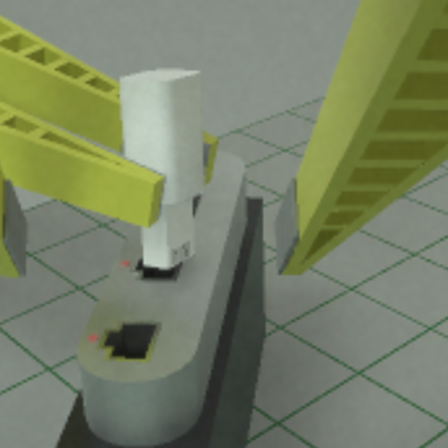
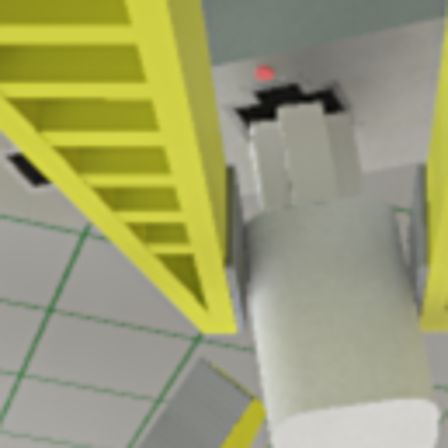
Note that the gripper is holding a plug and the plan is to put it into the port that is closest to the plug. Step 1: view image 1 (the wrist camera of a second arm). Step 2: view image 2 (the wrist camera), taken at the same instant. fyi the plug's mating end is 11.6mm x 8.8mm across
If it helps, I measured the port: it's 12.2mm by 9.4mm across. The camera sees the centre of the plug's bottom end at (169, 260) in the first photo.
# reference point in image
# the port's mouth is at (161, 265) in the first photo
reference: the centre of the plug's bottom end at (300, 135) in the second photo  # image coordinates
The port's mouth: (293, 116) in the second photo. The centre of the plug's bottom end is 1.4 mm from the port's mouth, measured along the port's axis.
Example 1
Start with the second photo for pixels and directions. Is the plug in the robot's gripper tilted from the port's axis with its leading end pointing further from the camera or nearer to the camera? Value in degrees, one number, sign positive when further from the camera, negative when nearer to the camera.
5
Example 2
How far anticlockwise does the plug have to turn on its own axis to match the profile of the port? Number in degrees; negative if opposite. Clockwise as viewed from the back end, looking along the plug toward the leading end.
21
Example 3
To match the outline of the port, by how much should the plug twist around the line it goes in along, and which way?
Anticlockwise, 21°.
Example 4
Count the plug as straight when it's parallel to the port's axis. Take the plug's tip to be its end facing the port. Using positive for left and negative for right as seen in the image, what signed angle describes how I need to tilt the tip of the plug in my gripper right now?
-10°
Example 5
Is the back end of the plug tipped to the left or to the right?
right
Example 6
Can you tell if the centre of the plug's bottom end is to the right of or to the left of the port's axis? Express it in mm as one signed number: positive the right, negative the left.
0.9
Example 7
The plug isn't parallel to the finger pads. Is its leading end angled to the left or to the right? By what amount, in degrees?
Left, 8°
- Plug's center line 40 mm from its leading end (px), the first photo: (160, 82)
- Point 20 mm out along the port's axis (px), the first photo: (155, 186)
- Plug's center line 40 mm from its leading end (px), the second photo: (354, 425)
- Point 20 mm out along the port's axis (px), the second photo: (286, 262)
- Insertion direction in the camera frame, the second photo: [0.01, -0.88, 0.47]
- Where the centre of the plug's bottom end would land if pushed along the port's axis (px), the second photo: (300, 125)
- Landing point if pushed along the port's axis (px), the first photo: (170, 265)
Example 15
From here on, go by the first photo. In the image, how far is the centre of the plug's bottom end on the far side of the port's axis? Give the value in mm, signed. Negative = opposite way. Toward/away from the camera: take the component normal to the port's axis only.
-0.3
